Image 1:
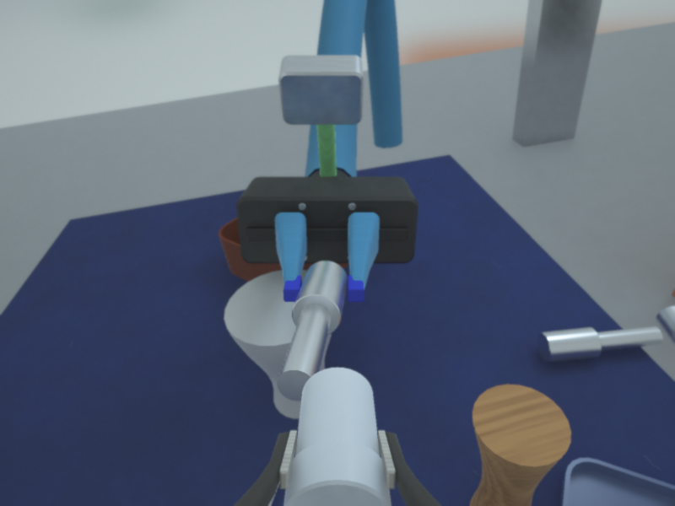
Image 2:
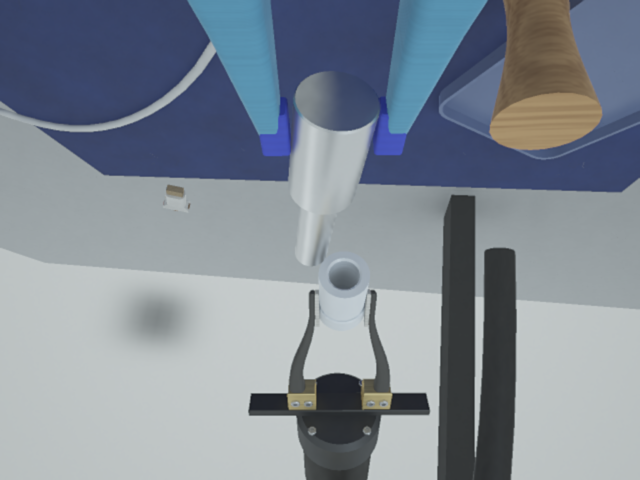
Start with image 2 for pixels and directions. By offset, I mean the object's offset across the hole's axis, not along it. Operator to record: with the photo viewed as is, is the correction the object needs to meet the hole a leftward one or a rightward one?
Rightward
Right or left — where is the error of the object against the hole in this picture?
Left
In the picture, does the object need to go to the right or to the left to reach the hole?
It needs to go to the right.
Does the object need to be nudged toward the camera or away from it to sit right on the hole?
Toward it
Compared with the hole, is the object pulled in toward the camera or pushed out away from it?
Pushed out
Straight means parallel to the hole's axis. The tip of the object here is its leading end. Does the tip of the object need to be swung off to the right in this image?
Yes.
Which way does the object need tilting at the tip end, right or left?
Right
